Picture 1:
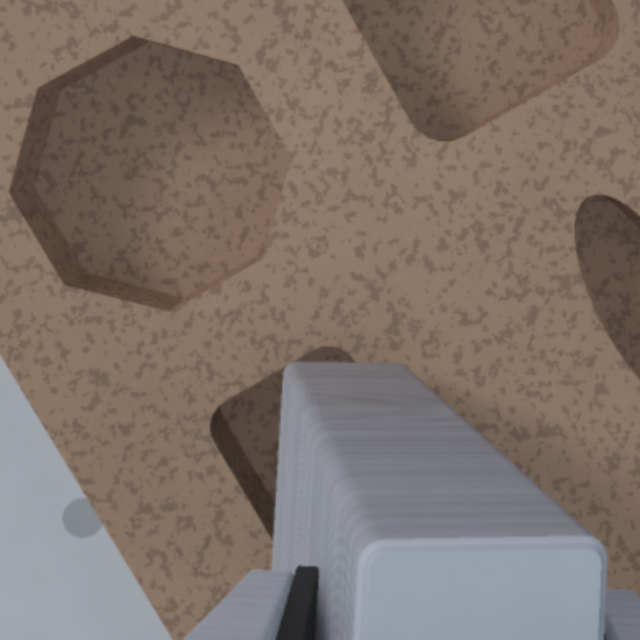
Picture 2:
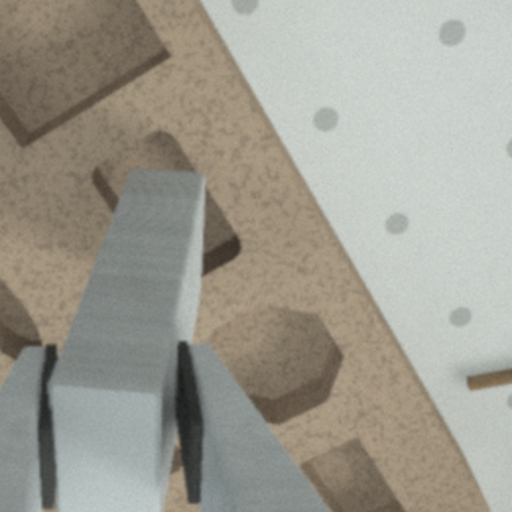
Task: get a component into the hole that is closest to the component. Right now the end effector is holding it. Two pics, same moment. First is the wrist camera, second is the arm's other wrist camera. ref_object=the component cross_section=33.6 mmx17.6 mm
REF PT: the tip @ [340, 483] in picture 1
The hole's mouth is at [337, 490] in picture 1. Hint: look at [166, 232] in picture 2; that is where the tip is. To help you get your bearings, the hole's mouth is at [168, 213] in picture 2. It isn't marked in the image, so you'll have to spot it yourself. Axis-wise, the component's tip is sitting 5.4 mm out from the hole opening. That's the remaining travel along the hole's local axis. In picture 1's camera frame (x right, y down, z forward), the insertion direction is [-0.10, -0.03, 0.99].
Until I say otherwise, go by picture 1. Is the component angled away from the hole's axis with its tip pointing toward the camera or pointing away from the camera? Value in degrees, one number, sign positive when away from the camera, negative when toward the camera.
4
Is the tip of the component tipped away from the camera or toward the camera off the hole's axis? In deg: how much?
4° away
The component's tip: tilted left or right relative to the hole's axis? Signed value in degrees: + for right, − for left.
-7
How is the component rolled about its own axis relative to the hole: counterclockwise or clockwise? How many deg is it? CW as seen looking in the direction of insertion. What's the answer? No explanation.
33° clockwise
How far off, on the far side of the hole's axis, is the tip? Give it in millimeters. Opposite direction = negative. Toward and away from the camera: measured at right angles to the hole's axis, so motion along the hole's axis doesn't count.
-2.9
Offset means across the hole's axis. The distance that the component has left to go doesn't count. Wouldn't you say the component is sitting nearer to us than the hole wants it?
Yes
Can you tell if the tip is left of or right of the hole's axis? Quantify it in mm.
0.4 mm right
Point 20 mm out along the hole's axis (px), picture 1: [334, 545]
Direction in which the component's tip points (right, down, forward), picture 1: [-0.22, 0.04, 0.97]
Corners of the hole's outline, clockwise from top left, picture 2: [84, 172], [166, 123], [248, 251], [170, 294]
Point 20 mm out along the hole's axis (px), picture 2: [168, 248]
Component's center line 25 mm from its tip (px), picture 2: [152, 288]
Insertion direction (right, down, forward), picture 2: [-0.01, -0.46, 0.89]
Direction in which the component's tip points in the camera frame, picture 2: [0.11, -0.52, 0.85]
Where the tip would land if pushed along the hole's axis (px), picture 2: [166, 223]
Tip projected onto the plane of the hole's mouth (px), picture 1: [340, 471]
